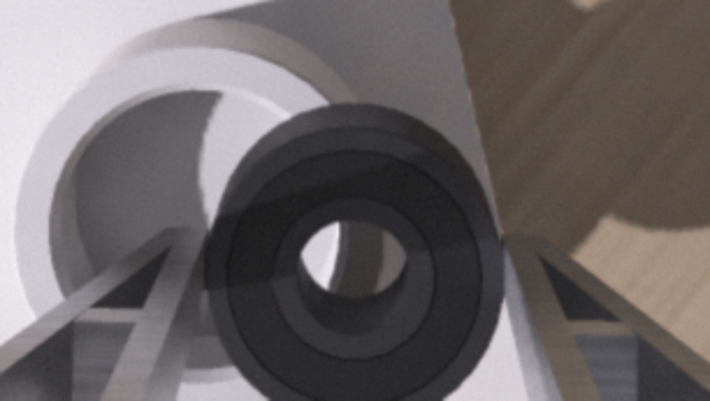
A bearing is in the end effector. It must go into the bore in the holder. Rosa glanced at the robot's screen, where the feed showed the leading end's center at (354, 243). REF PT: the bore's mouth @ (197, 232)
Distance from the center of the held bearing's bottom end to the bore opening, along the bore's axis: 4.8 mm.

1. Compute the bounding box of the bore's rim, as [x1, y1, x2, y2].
[58, 92, 337, 373]

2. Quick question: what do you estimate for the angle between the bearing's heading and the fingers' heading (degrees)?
0°

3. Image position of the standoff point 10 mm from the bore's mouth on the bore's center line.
(187, 265)

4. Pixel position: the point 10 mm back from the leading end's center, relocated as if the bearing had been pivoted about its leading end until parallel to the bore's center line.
(354, 278)

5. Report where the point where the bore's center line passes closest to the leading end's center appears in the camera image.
(193, 248)

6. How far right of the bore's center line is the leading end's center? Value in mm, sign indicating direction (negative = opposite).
16.5

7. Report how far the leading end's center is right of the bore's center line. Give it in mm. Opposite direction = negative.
16.5

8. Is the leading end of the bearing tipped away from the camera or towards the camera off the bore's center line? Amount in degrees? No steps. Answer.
0°

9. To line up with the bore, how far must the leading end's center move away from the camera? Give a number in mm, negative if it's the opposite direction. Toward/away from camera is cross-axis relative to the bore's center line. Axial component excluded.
3.0

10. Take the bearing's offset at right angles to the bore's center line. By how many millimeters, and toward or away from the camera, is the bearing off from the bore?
3.0 mm toward the camera.
